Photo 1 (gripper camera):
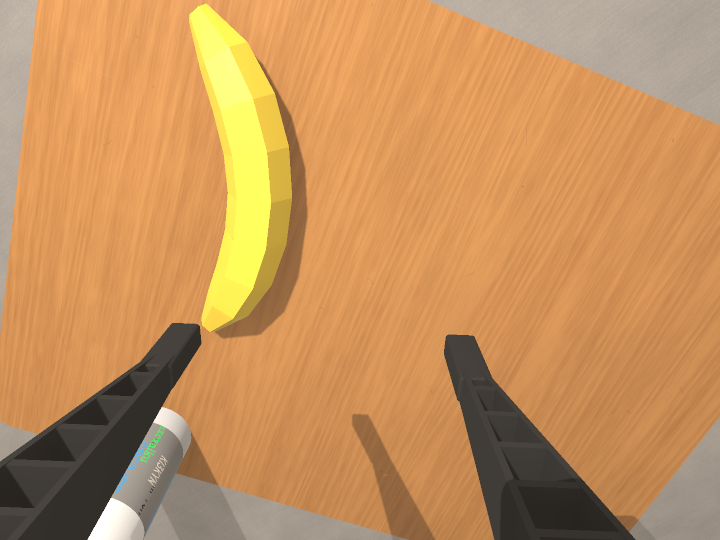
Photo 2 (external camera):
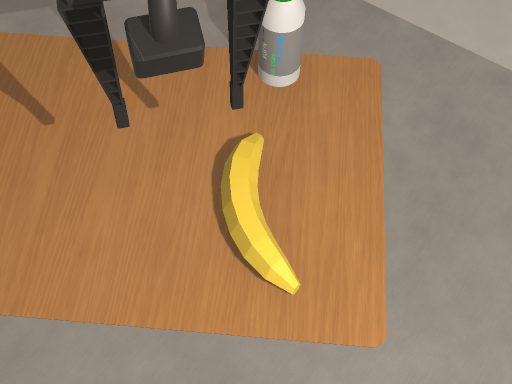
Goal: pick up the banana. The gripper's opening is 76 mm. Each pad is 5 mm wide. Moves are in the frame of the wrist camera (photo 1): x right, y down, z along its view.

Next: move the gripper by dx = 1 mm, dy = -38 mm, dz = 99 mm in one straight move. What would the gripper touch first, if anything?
The banana

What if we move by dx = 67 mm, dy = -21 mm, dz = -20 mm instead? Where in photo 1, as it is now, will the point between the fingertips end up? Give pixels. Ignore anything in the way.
(566, 271)

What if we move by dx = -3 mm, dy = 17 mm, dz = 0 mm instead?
(313, 393)

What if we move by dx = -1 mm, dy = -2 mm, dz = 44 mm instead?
(328, 319)

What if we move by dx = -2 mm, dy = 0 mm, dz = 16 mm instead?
(319, 333)

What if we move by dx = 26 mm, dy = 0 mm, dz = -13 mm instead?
(411, 346)

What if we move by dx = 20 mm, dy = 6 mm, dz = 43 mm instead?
(379, 338)

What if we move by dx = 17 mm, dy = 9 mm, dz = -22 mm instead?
(382, 383)

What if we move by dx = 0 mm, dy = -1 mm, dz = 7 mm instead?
(324, 333)
